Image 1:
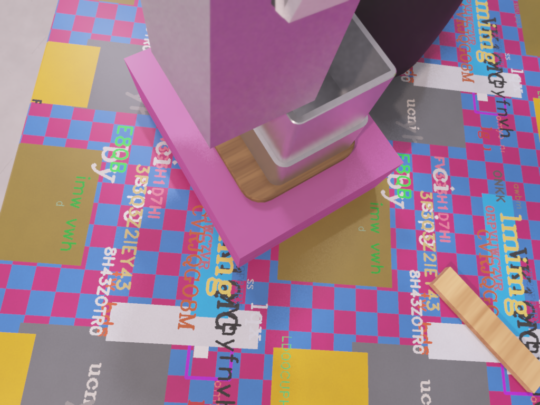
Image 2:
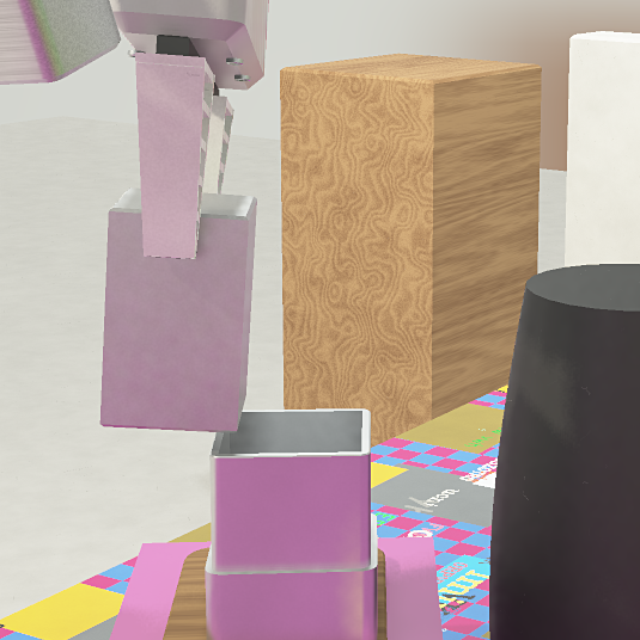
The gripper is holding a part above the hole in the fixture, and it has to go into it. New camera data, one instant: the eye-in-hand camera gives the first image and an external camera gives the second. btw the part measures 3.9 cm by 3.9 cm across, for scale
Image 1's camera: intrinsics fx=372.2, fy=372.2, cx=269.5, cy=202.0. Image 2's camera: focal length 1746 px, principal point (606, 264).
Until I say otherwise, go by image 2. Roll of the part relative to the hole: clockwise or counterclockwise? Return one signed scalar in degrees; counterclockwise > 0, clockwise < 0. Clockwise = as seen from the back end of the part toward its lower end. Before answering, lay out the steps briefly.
Across its lower end, its midline runs from (112, 409) to (238, 415)
Matched to the hole, that would run from (112, 409) to (238, 415)
So it's rolled about 0°
Final answer: 0
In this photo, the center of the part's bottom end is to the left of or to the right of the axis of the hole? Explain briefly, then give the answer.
Lower end at (175, 412), hole at (293, 431)
Gap along the axis ≈ 6.9 mm
Pushed straight in, it lands at (176, 434)
Its miss has a component of 116.9 px left
Scale that way ≈ 3.36 px/mm
Offset = 116.9 / 3.36 = 34.8 mm
Final answer: Left
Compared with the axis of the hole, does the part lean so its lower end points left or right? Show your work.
Lower end at (175, 412)
30 mm back along its center line: (180, 315)
If it were straight, that would be at (173, 316)
The difference has a component of 7.1 px right
At about 3.45 px/mm, that's 7.1 / 3.45 = 2.1 mm
Its back end leans asin(2.1 / 30) = 4° that way, so its lower end points left
Final answer: Left
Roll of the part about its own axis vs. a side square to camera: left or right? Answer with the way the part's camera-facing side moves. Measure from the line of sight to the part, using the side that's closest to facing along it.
Left
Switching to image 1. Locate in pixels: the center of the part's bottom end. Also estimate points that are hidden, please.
(234, 78)
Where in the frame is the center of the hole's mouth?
(314, 49)
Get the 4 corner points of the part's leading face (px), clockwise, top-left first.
(156, 55), (253, 19), (310, 100), (211, 146)
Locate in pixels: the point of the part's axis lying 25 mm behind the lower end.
(239, 18)
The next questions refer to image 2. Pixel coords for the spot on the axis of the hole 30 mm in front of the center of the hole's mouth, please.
(292, 336)
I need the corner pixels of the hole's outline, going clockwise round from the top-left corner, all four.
(229, 412), (362, 410), (361, 451), (218, 454)
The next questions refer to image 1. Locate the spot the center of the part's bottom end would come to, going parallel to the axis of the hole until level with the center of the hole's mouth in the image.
(233, 90)
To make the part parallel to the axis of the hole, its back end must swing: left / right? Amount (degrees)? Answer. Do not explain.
Left, 2°
